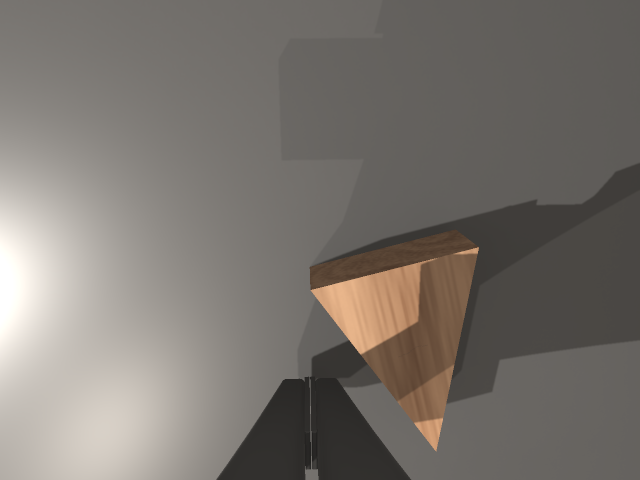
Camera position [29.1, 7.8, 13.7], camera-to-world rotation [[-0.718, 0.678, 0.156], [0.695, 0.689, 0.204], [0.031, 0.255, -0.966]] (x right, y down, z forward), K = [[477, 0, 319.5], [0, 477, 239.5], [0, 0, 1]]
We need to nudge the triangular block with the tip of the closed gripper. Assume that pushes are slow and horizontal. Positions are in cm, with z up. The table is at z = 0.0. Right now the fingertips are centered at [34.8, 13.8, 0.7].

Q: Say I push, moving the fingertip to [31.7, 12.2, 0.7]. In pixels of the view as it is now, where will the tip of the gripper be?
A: [345, 289]

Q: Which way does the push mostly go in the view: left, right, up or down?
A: up

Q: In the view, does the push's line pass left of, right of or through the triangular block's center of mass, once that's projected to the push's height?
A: Left of it

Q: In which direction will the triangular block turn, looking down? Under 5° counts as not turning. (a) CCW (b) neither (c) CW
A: c
